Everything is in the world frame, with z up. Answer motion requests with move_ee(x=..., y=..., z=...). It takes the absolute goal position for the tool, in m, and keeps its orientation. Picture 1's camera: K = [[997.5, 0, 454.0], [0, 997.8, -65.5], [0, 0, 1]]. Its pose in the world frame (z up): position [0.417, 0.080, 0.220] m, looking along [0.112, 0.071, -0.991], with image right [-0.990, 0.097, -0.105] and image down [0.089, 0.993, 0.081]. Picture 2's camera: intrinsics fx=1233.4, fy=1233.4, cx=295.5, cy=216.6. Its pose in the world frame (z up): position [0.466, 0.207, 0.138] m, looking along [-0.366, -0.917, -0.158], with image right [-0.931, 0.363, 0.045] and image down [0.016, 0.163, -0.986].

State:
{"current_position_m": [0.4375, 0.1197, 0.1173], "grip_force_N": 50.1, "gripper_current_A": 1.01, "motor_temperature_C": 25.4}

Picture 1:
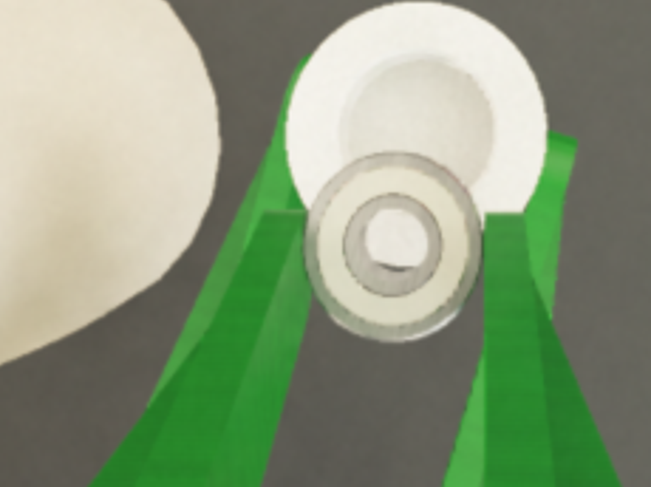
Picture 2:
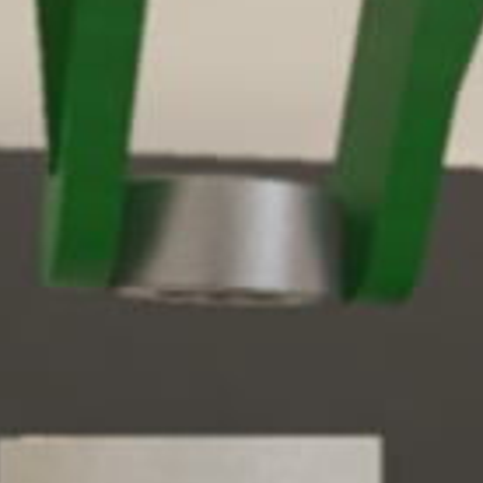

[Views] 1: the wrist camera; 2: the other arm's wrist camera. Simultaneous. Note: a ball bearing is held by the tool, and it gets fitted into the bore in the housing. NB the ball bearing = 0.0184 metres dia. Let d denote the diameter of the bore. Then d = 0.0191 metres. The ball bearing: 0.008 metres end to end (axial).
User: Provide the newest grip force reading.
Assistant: 50.1 N
